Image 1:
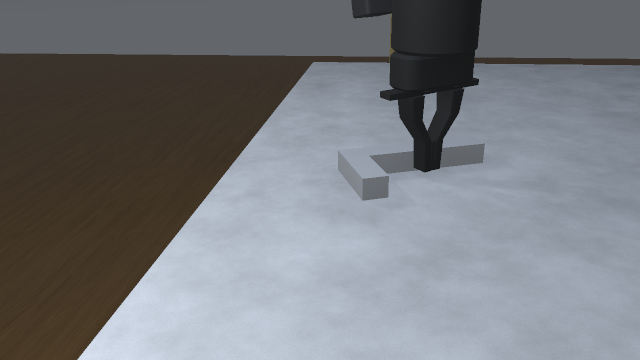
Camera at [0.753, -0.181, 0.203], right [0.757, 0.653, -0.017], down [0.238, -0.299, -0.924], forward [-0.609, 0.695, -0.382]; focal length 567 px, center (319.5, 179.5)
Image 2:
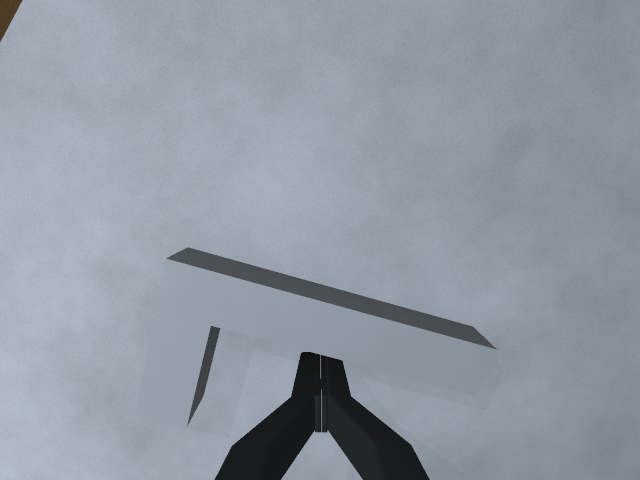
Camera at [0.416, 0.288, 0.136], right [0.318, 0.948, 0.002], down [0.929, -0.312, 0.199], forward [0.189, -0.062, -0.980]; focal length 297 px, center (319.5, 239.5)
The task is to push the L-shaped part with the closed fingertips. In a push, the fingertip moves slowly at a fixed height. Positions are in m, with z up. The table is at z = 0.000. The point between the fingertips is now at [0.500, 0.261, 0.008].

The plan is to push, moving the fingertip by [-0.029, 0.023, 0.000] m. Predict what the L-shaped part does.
It slides, and turns counterclockwise by about 20° (seen from above).

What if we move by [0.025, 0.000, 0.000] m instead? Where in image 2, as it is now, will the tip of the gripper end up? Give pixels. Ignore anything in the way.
[336, 409]
